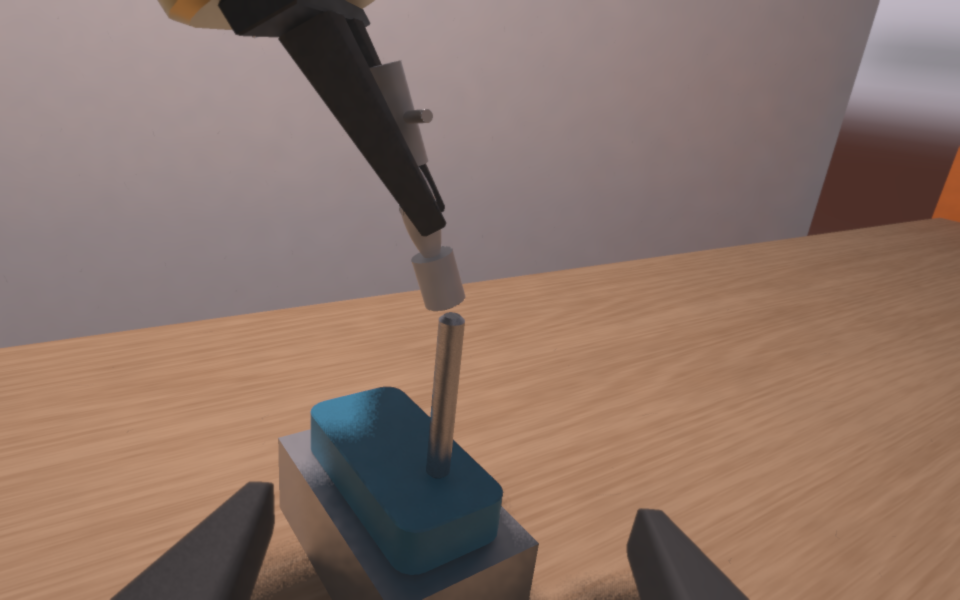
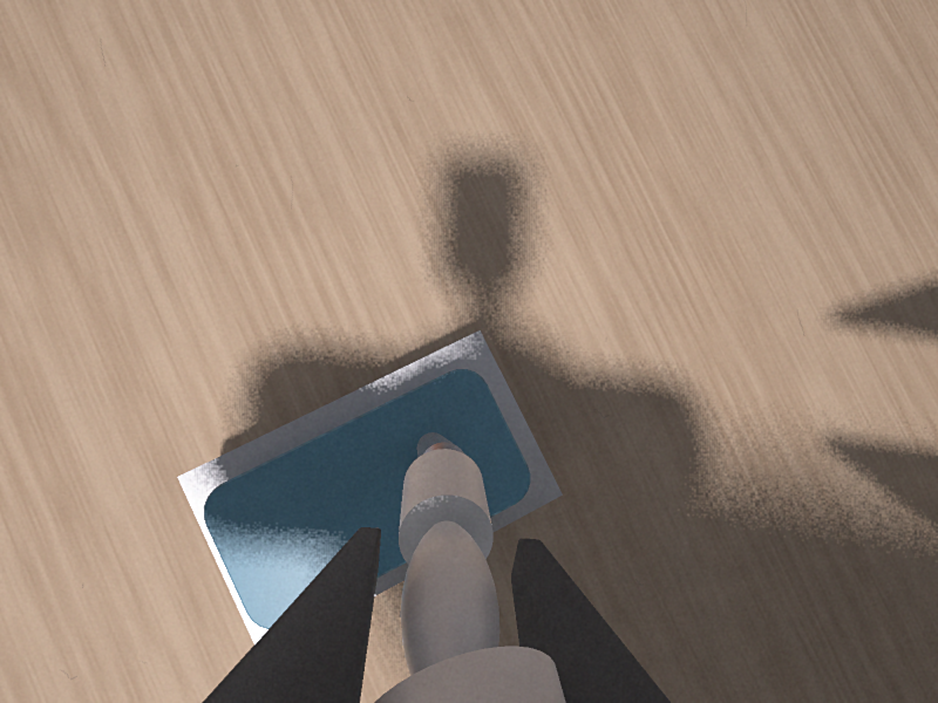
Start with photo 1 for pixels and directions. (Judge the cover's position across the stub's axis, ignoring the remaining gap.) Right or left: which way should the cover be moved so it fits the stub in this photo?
right
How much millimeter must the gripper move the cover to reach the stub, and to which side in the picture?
2.6 mm to the right
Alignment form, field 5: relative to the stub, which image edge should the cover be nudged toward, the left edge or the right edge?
Right edge
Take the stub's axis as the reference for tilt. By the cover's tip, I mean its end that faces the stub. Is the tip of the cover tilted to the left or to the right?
The tip is tilted to the right.
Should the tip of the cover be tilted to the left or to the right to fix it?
The tip should be tilted to the left.
